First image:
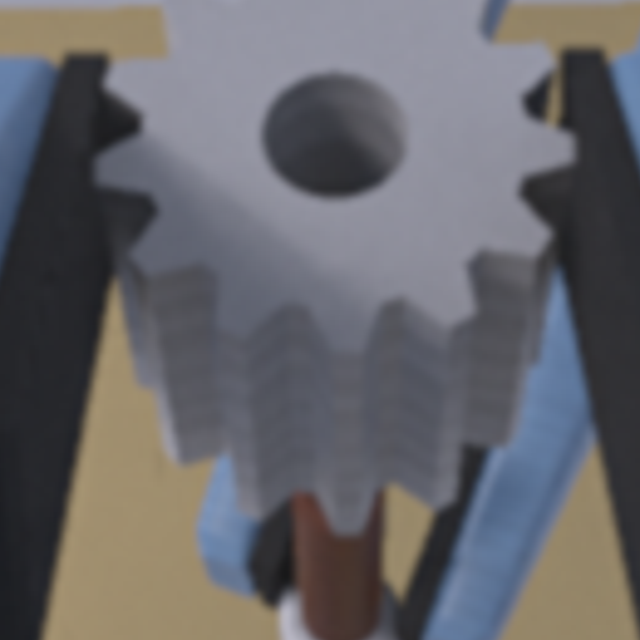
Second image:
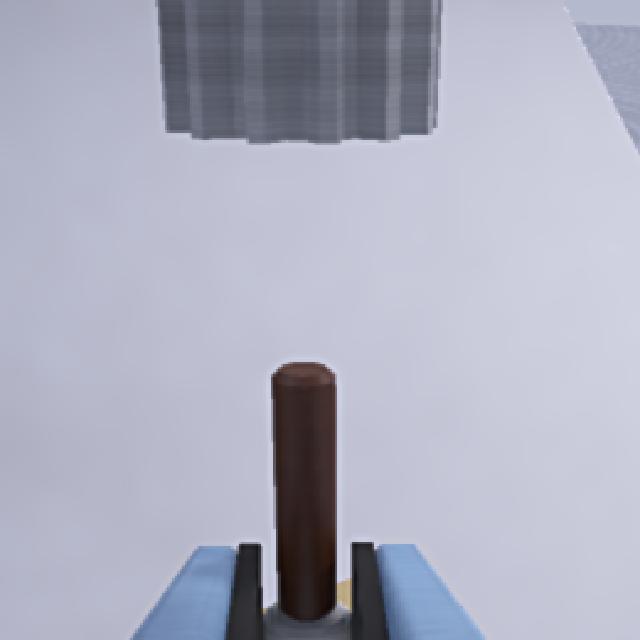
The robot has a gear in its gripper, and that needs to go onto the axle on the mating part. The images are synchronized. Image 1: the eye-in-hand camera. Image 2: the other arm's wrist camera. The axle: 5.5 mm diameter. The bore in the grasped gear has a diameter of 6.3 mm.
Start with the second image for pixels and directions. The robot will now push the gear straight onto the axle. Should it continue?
Yes. It's lined up and straight, so guide it straight on.
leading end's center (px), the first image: [337, 342]
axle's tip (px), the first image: [339, 485]
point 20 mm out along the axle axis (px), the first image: [338, 334]
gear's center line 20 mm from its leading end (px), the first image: [335, 140]
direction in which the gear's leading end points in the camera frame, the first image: [-0.04, 0.49, 0.87]
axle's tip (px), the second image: [303, 368]
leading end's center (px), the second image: [301, 127]
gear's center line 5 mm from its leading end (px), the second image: [300, 54]
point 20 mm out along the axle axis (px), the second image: [299, 108]
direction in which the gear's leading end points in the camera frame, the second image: [-0.01, 0.89, 0.46]
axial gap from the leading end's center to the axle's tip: 18.7 mm
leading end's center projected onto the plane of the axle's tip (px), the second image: [304, 369]
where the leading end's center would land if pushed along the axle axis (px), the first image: [339, 482]

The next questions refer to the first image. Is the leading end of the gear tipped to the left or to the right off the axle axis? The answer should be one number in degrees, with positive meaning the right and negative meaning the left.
0

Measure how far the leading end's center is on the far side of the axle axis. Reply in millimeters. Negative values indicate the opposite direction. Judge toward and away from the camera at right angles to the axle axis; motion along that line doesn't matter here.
0.2

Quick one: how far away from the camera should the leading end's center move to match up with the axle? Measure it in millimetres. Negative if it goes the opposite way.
-0.2
